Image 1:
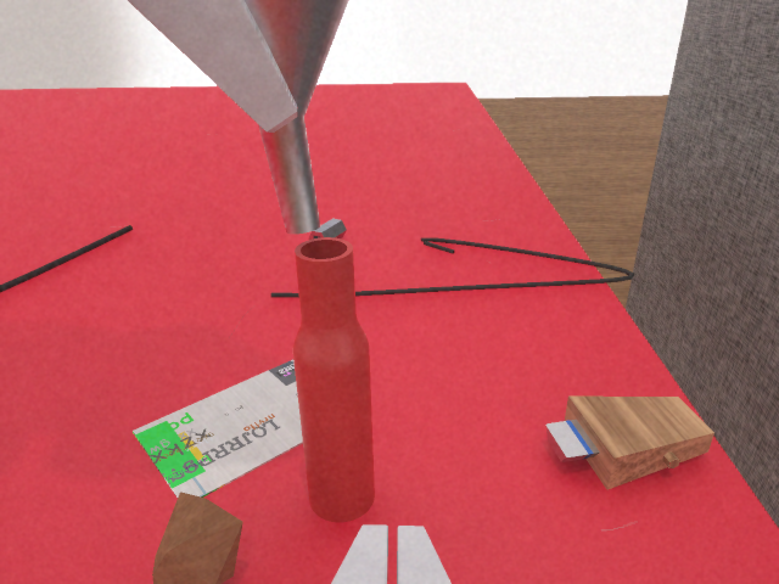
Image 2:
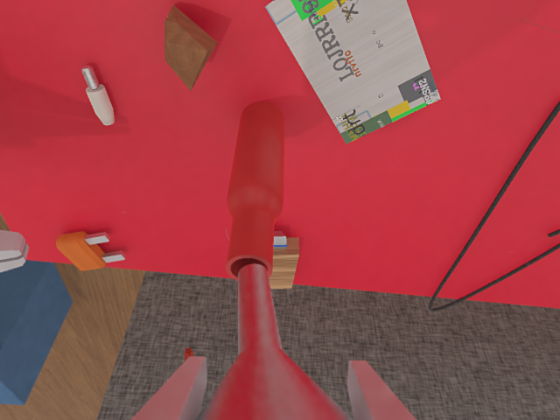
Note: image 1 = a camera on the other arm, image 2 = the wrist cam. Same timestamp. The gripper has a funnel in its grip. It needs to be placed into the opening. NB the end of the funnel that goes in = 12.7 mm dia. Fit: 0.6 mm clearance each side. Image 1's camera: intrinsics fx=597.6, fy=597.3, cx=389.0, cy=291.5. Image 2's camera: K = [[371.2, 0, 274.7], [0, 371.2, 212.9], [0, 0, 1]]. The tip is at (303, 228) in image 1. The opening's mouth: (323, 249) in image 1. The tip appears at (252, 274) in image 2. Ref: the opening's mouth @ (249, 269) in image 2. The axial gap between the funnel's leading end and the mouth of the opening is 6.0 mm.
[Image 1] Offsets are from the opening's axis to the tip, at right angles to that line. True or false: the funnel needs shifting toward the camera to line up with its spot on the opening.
True

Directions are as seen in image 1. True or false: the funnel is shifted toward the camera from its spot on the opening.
False

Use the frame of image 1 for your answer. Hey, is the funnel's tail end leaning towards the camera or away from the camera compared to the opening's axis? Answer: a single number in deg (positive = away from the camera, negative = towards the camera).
8

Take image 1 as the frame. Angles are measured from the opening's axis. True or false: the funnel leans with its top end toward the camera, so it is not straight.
False
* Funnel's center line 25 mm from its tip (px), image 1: (285, 142)
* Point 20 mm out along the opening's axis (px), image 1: (319, 183)
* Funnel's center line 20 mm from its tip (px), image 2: (257, 323)
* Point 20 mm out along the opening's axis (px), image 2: (244, 319)
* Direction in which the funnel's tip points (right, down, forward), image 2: [-0.12, -0.62, 0.78]
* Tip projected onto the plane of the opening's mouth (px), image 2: (254, 260)
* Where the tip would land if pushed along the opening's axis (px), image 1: (305, 247)

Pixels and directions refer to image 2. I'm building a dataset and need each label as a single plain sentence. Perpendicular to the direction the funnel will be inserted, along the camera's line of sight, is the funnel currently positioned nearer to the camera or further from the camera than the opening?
It is positioned nearer to the camera.

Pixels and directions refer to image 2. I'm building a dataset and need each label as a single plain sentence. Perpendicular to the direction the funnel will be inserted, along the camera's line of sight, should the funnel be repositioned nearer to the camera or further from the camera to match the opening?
It should be repositioned further from the camera.
